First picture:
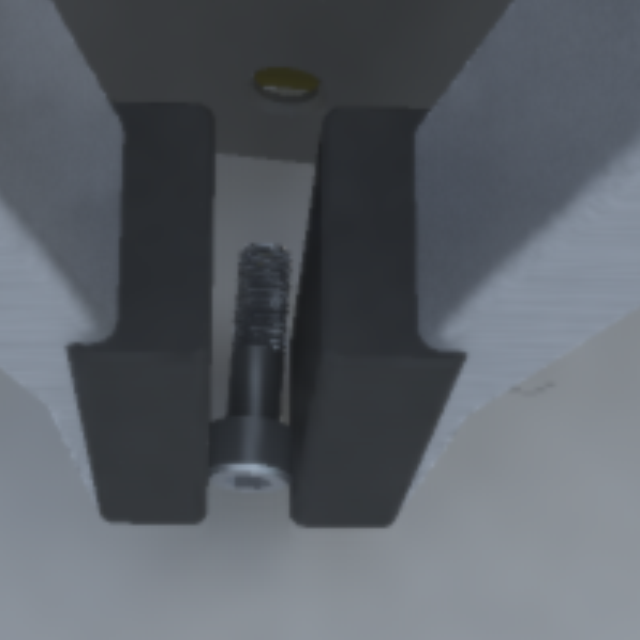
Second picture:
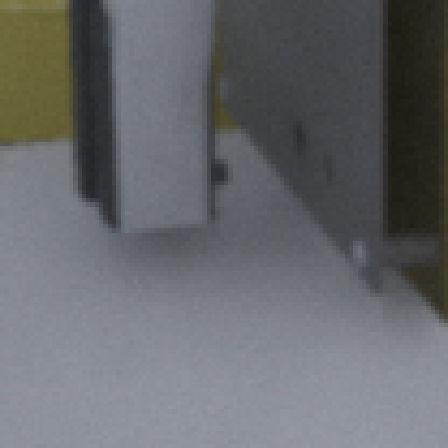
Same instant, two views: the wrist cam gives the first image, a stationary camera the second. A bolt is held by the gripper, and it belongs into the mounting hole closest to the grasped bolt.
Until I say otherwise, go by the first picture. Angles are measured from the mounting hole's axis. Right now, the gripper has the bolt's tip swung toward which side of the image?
Left
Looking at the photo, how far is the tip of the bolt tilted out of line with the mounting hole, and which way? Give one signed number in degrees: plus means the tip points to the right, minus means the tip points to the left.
-2°
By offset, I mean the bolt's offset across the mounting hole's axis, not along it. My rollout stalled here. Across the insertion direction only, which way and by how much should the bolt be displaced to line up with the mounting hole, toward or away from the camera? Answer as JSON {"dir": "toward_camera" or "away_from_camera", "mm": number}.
{"dir": "toward_camera", "mm": 5.3}
